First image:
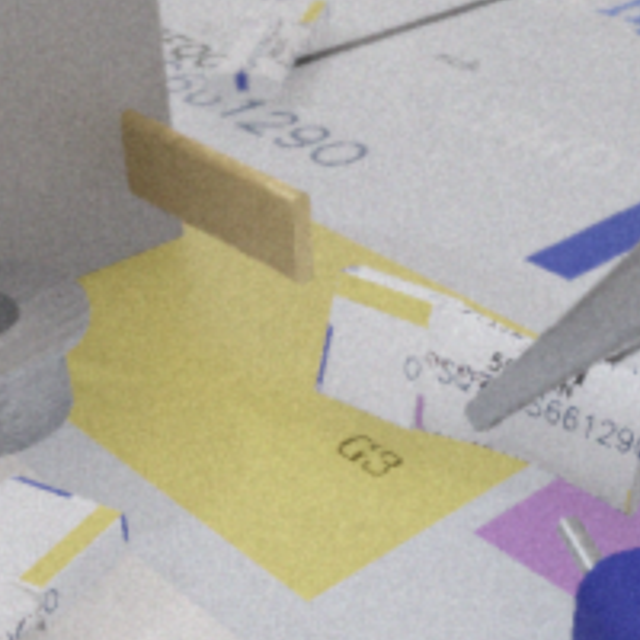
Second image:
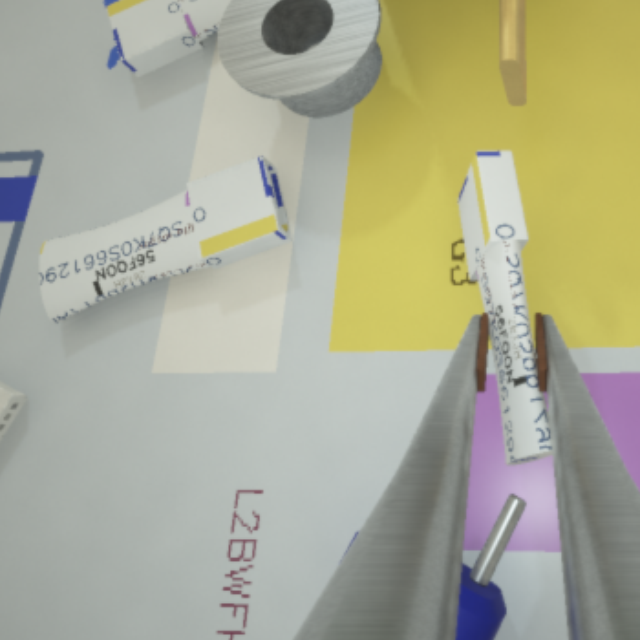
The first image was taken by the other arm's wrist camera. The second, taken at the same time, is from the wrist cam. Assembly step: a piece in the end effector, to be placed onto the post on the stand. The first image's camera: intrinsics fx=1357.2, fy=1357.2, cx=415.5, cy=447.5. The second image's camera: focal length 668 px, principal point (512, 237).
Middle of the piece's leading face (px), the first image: (339, 328)
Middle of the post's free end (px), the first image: (303, 239)
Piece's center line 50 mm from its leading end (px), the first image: (558, 412)
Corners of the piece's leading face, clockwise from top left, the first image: (339, 267), (366, 266), (340, 386), (313, 390)
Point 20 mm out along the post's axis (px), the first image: (370, 273)
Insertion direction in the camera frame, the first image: [-0.70, -0.42, 0.57]
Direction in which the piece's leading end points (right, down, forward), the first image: [-0.81, -0.34, 0.48]
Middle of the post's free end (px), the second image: (513, 84)
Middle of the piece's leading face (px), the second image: (483, 176)
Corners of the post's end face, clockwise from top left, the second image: (497, 60), (518, 58), (527, 105), (509, 106)
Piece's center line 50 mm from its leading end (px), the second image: (516, 372)
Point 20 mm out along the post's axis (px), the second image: (513, 156)
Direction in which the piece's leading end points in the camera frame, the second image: [-0.16, -0.91, 0.37]
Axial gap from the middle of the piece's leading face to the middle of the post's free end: 20.5 mm
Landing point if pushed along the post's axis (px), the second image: (484, 105)
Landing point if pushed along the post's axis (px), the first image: (272, 291)
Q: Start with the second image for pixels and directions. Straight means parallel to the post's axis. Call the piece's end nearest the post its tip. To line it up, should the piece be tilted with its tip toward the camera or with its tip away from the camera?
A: Tilt it 2° with its tip toward the camera.
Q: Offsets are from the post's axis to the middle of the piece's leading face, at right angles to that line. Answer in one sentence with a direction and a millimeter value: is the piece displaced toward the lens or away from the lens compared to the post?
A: It is displaced 10.0 mm away from the lens.
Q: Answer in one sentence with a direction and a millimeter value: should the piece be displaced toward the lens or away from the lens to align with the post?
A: It should be displaced 10.0 mm toward the lens.
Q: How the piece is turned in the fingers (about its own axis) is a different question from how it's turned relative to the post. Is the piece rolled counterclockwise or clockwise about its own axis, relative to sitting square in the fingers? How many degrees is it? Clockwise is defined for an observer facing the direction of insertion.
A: Clockwise, 14°
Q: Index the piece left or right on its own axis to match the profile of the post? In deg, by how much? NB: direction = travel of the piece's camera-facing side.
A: Left, 22°
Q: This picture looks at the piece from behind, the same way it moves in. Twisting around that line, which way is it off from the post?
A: Clockwise.
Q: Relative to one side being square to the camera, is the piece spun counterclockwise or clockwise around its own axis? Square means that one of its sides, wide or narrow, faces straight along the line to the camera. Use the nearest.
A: Clockwise
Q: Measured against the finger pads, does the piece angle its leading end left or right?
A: Left
